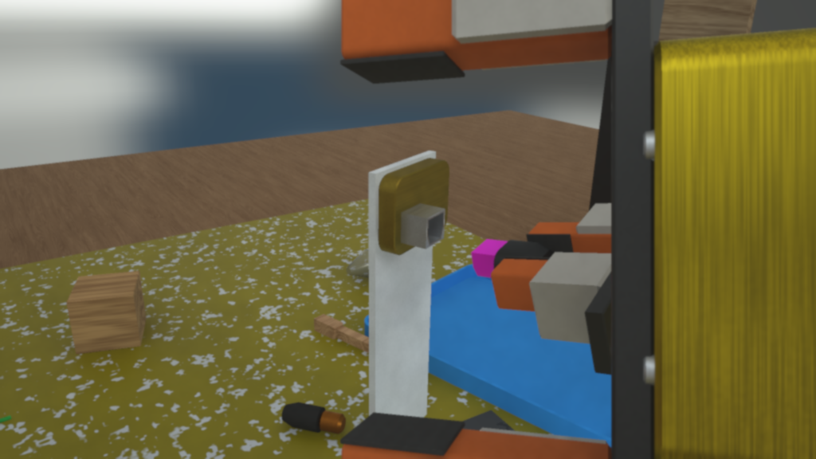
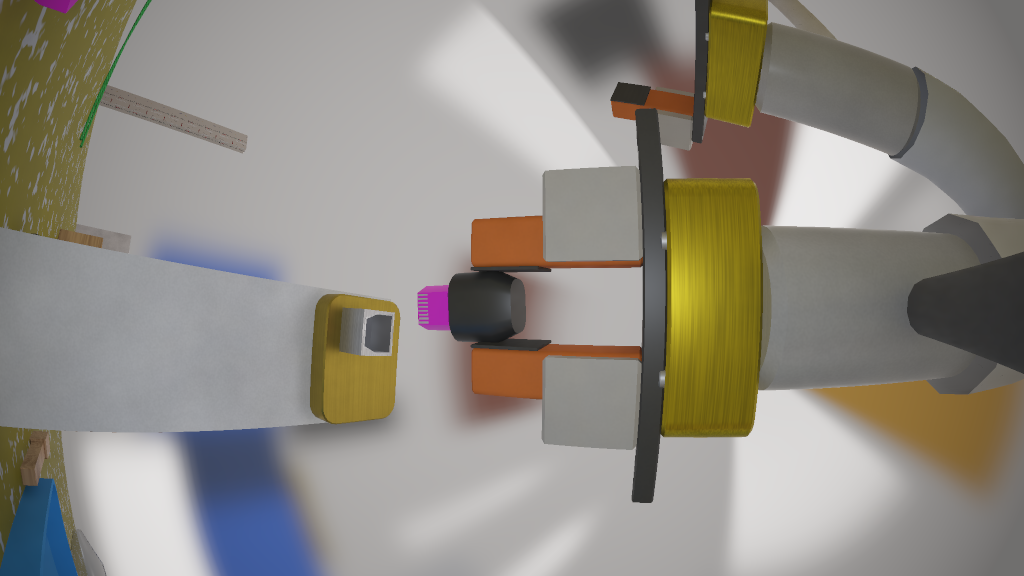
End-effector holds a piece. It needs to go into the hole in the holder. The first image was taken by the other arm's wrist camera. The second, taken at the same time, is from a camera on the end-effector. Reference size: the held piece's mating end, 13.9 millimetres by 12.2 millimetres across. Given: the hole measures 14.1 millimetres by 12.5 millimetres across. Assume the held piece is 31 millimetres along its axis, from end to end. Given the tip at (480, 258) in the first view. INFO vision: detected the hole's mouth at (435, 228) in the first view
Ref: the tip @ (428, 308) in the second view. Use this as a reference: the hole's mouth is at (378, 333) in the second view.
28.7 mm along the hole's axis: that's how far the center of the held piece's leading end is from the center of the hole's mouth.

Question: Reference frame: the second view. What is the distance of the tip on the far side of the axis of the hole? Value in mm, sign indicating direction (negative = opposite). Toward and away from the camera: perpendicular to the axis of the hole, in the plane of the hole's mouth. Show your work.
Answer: The second view: tip at (428, 308), hole at (378, 333)
The first view: tip at (480, 258), hole at (435, 228)
Let g be the gap along the axis, d the offset away from the second view's camera, and s the offset downward in the second view
s ≈ -10.0 mm
In the second view it looks 15.0 mm out along the axis: 0.65 g + 0.76 d + 0.04 s = 15.0
In the first view it looks 22.0 mm out along the axis: 0.89 g - 0.19 d + 0.42 s = 22.0
Solving: g = 28.6 mm, d = -4.2 mm
=> -4.2
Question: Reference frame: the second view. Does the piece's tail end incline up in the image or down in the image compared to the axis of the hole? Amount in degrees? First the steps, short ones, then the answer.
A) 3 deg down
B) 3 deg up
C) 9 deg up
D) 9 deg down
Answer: Tip at (428, 308)
30 mm back along its center line: (516, 305)
If it were straight, that would be at (509, 311)
The difference has a component of 6.4 px up in the image
At about 3.56 px/mm, that's 6.4 / 3.56 = 1.8 mm
Its tail end leans asin(1.8 / 30) = 3° that way, so its tip points down in the image
=> B
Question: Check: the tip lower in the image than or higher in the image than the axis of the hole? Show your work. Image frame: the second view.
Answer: Tip at (428, 308), hole at (378, 333)
Gap along the axis ≈ 28.7 mm
Pushed straight in, it lands at (371, 305)
Its miss has a component of 27.3 px up in the image
Scale that way ≈ 2.72 px/mm
Offset = 27.3 / 2.72 = 10.0 mm
=> Higher
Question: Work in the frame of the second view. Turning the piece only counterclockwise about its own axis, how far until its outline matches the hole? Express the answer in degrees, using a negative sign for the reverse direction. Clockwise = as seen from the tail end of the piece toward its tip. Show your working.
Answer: Across its tip, its midline runs from (427, 286) to (429, 329)
Matched to the hole, that would run from (429, 286) to (427, 329)
So it's rolled about 8° counterclockwise
=> -8
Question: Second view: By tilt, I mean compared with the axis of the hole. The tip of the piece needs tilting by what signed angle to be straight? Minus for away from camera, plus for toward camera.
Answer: -8°
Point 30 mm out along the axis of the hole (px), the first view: (493, 242)
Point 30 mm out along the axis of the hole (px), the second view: (438, 340)
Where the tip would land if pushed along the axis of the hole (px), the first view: (424, 243)
